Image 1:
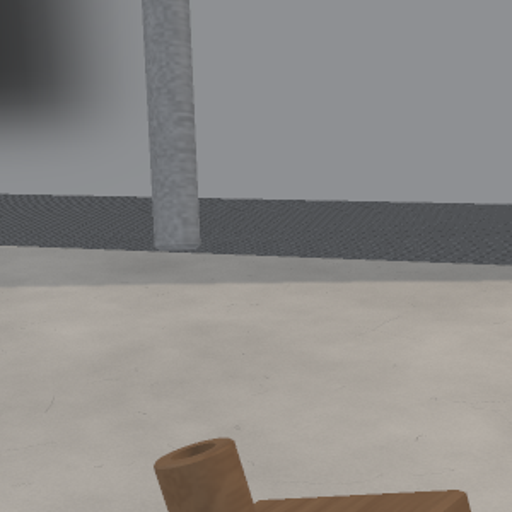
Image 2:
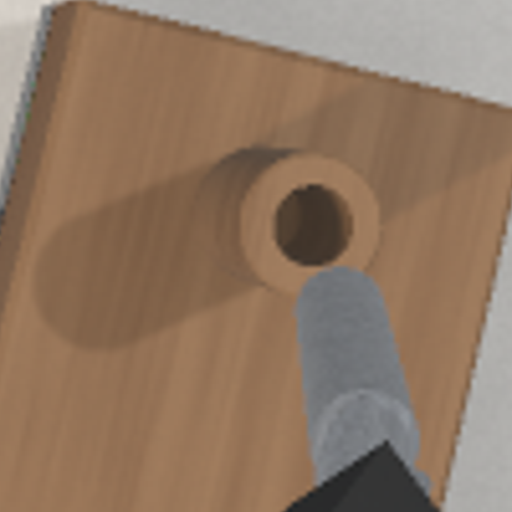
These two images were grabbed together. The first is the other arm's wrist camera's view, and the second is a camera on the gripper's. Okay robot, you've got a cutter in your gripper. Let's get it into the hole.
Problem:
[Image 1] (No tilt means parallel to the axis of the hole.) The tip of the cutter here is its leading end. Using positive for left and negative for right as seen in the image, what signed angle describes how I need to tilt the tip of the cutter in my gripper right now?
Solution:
-15°

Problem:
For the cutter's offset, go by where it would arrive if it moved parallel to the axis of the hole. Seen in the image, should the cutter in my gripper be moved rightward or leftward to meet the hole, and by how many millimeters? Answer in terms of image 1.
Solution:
Leftward, 6.8 mm

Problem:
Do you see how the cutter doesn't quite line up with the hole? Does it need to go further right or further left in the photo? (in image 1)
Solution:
It needs to go further left.

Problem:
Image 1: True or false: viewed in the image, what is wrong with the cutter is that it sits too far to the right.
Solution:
True

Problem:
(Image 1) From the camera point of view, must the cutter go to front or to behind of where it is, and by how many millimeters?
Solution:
To front, 1.1 mm

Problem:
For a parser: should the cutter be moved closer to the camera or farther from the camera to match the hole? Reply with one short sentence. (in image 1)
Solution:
It should be moved closer to the camera.

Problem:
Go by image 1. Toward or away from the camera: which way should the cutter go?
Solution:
Toward the camera
